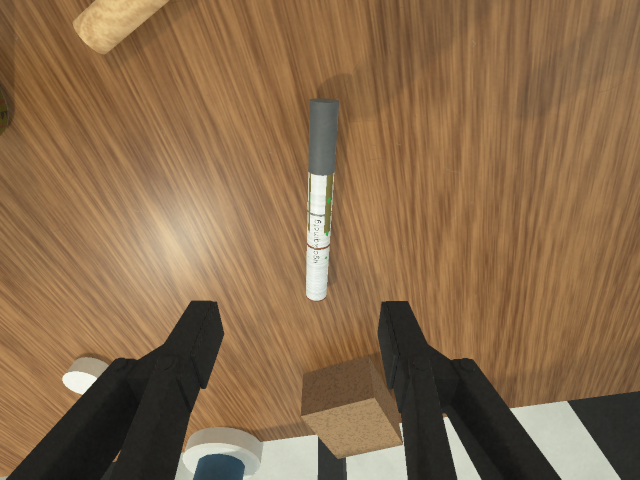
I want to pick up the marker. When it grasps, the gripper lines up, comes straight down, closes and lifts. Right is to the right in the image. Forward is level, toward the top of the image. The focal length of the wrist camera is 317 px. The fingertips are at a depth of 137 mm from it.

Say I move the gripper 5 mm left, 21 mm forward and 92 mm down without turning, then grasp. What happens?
It's held firmly, and lifts cleanly.
